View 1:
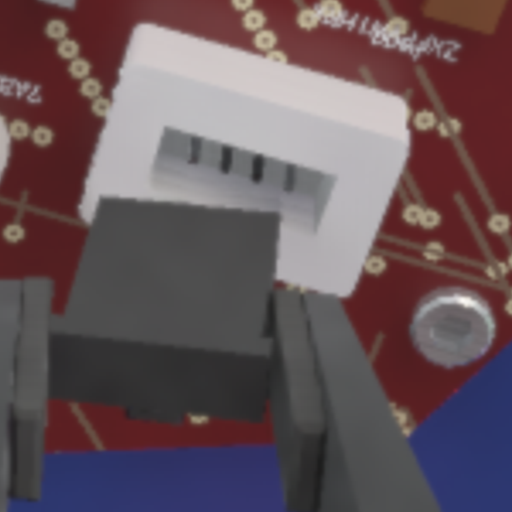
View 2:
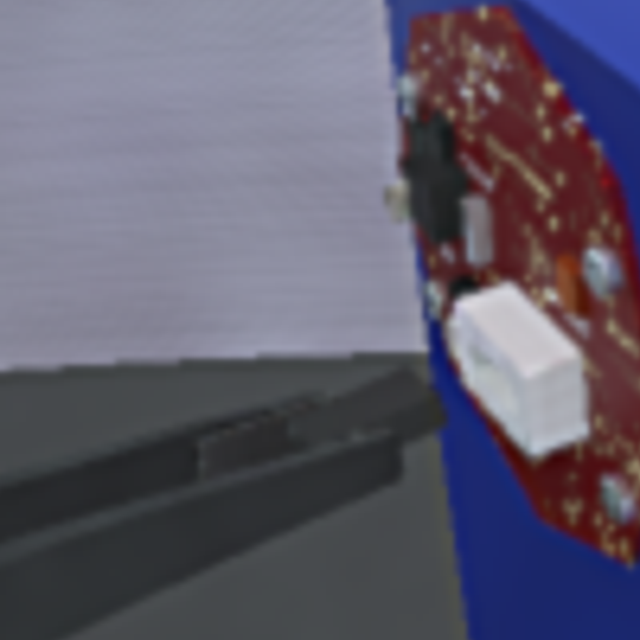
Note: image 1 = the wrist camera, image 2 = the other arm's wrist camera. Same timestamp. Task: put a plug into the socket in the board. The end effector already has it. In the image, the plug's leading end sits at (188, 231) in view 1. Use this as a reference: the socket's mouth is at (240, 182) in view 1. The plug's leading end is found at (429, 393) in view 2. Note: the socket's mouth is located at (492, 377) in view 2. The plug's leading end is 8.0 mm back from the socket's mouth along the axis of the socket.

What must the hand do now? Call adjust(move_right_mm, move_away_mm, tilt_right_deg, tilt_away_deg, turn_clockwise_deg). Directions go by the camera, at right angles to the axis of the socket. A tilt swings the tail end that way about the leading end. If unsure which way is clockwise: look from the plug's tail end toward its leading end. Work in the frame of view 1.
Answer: adjust(3.3, -0.6, 2, -6, 14)
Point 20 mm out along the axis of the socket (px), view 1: (226, 307)
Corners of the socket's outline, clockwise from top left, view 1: (165, 125), (337, 176), (314, 238), (144, 188)
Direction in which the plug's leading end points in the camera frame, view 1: [0.23, -0.58, 0.78]
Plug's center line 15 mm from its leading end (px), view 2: (327, 441)
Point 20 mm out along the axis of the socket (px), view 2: (354, 428)
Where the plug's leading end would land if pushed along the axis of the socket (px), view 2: (483, 374)
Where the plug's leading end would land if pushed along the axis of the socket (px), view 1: (195, 184)
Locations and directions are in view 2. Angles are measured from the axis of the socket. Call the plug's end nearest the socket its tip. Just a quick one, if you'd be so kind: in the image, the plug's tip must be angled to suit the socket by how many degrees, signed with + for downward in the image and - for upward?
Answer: +5°
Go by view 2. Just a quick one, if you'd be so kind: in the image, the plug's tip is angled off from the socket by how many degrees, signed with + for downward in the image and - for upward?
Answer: -5°
